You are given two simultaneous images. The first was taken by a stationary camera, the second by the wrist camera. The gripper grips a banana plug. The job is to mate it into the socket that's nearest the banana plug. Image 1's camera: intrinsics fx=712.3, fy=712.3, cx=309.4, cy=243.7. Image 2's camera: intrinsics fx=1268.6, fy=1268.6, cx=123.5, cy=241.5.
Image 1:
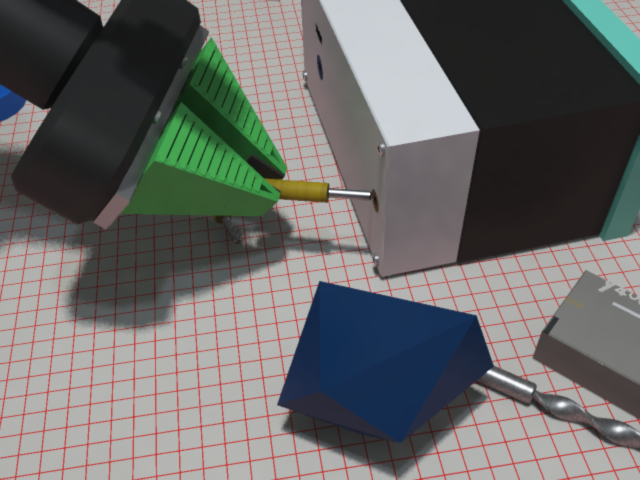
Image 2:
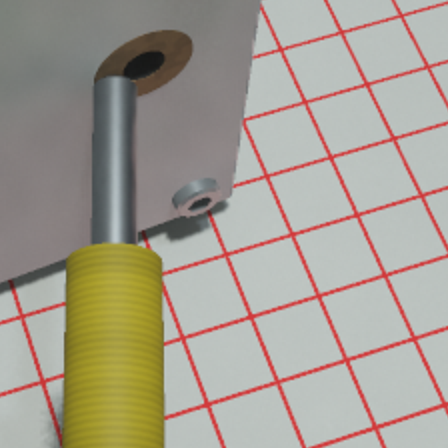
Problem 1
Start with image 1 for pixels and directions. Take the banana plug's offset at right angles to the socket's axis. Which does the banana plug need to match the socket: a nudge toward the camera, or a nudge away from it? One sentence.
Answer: It needs a nudge toward the camera.

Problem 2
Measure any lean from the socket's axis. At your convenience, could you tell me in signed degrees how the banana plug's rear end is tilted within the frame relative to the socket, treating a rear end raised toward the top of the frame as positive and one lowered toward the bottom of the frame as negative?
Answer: +15°

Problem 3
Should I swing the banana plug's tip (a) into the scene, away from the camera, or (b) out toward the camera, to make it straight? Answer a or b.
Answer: a

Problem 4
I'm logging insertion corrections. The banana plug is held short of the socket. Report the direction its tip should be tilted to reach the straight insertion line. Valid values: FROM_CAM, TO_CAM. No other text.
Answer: FROM_CAM

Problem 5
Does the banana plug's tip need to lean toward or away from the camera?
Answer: It needs to lean away from the camera.

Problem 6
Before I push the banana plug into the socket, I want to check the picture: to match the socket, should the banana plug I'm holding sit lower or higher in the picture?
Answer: lower
